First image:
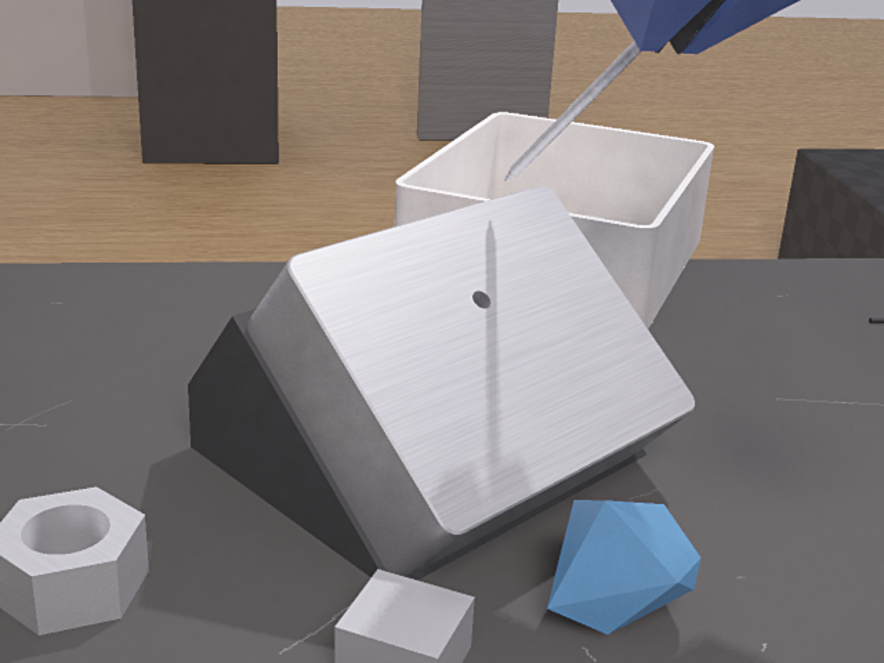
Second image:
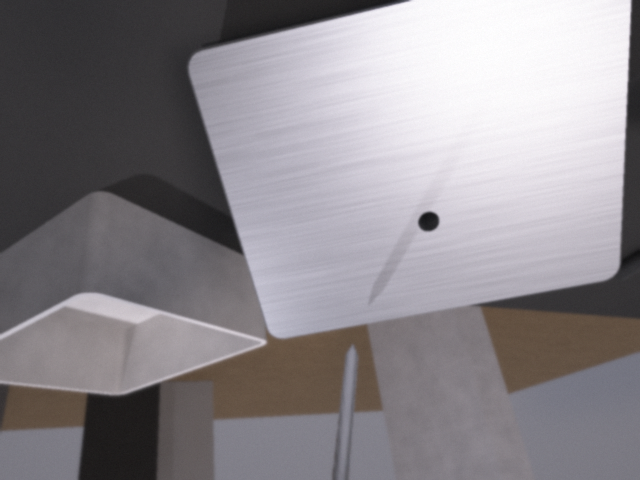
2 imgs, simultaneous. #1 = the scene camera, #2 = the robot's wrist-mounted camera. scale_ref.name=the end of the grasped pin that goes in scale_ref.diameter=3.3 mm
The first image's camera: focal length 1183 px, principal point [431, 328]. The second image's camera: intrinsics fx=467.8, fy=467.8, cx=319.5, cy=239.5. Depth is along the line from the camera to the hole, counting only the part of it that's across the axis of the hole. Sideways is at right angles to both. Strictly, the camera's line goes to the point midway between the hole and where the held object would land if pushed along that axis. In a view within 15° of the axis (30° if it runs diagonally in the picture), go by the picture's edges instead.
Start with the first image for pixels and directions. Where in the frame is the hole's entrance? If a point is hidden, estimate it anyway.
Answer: [481, 299]
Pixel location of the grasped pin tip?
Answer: [504, 180]
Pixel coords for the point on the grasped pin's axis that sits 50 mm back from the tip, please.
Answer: [621, 62]
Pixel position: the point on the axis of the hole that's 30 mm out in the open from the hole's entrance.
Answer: [540, 236]
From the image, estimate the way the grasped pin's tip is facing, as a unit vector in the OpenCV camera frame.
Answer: [-0.55, 0.51, 0.66]
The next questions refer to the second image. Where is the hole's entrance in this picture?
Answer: [428, 221]
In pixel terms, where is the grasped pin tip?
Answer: [352, 345]
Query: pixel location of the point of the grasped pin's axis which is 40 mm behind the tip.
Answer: [341, 468]
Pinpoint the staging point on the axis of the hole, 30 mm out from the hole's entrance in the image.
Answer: [460, 275]
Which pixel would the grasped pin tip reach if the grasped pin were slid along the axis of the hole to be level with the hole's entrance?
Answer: [351, 329]
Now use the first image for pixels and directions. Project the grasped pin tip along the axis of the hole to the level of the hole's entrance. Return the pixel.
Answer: [492, 195]
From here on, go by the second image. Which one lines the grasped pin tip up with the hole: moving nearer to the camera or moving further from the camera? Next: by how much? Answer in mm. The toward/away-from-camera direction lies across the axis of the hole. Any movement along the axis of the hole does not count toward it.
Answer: Nearer, 26.2 mm
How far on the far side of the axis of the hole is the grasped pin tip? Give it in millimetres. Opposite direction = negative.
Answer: 26.2
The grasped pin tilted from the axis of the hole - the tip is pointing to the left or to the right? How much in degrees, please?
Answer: Right, 7°
